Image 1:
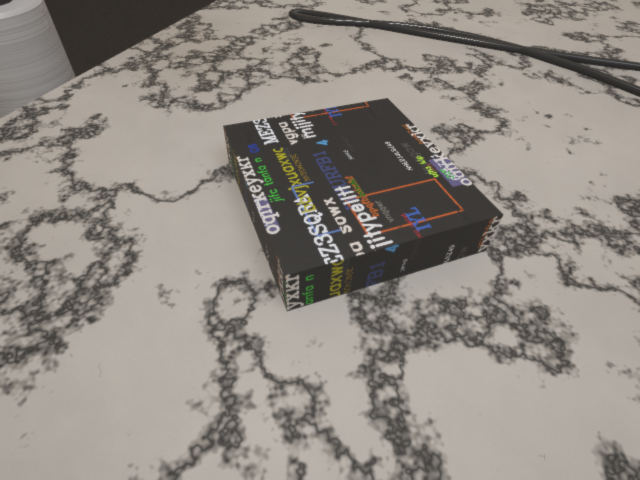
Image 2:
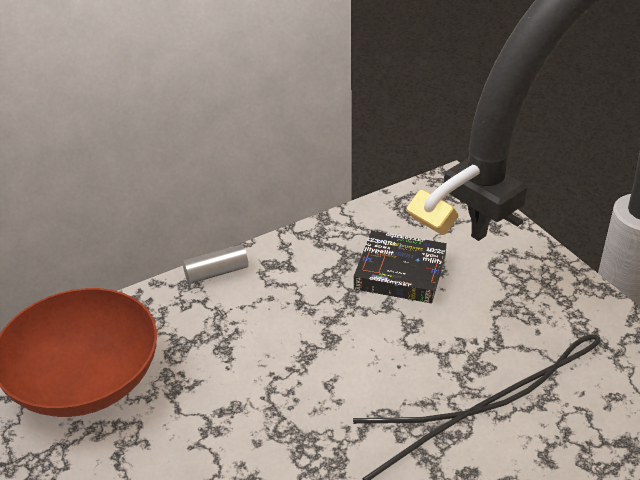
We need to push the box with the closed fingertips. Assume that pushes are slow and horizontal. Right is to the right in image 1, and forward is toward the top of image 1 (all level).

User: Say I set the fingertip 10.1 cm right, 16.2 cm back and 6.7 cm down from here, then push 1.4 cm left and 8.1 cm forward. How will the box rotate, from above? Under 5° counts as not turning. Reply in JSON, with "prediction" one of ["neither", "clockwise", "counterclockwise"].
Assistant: {"prediction": "counterclockwise"}
